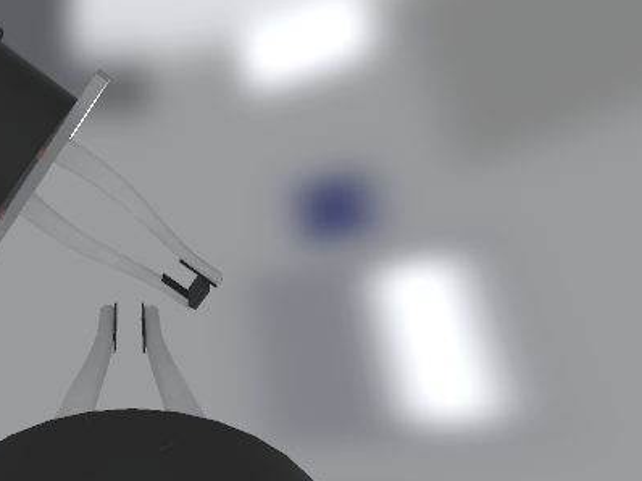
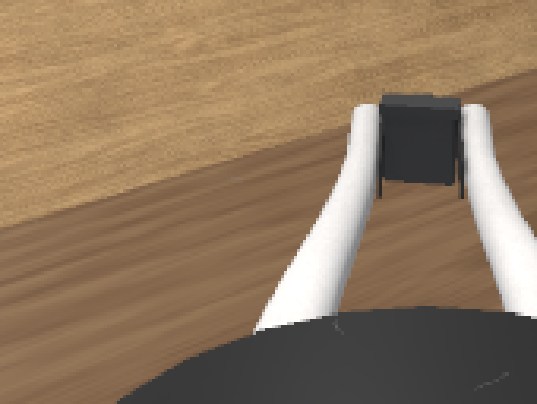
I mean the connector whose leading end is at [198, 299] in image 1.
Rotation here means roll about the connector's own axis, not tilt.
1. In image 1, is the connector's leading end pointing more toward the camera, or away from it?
toward
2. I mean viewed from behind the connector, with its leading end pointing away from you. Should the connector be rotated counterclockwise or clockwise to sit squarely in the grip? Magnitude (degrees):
8 degrees counterclockwise
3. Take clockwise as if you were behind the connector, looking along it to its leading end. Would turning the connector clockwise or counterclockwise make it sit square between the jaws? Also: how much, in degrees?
8 degrees counterclockwise
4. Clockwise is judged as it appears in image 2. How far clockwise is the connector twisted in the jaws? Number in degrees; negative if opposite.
8
